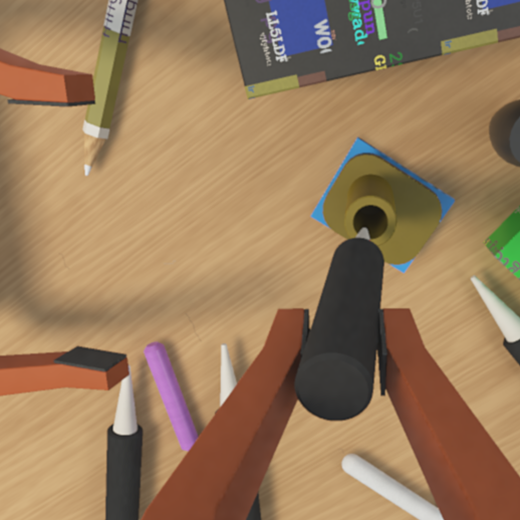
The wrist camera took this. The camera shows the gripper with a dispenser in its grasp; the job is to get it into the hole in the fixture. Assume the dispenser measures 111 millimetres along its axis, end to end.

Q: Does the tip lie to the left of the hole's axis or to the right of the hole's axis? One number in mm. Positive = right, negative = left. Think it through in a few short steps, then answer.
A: Tip at (364, 230), hole at (370, 222)
Gap along the axis ≈ 0.2 mm
Pushed straight in, it lands at (364, 230)
Its miss has a component of 6.0 px left
Scale that way ≈ 2.83 px/mm
Offset = 6.0 / 2.83 = 2.1 mm
Answer: -2.1
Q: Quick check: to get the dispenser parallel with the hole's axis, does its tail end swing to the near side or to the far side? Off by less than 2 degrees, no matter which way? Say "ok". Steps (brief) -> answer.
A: Tip at (364, 230)
50 mm back along its center line: (354, 281)
If it were straight, that would be at (363, 281)
The difference has a component of 0.1 px to the near side
At about 3.29 px/mm, that's 0.1 / 3.29 = 0.0 mm
Its tail end leans asin(0.0 / 50) = 0° that way
Answer: ok
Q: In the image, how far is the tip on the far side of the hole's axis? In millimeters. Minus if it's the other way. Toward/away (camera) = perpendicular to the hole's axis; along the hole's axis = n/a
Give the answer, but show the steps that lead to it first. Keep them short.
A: Tip at (364, 230), hole at (370, 222)
Gap along the axis ≈ 0.2 mm
Pushed straight in, it lands at (364, 230)
Its miss has a component of 8.1 px to the far side
Scale that way ≈ 2.77 px/mm
Offset = 8.1 / 2.77 = 2.9 mm
Answer: 2.9
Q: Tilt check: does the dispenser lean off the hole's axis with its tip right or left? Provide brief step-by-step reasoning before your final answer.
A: Tip at (364, 230)
50 mm back along its center line: (354, 281)
If it were straight, that would be at (363, 281)
The difference has a component of 8.6 px left
At about 3.5 px/mm, that's 8.6 / 3.5 = 2.5 mm
Its tail end leans asin(2.5 / 50) = 3° that way, so its tip points right
Answer: Right
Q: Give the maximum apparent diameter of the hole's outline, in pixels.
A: 35
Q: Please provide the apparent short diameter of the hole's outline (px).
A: 34
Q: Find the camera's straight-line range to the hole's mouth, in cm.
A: 23.2 cm
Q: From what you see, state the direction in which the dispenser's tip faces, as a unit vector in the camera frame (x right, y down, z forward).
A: [0.10, -0.46, 0.88]
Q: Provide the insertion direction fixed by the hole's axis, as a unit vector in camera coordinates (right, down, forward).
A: [0.05, -0.46, 0.88]
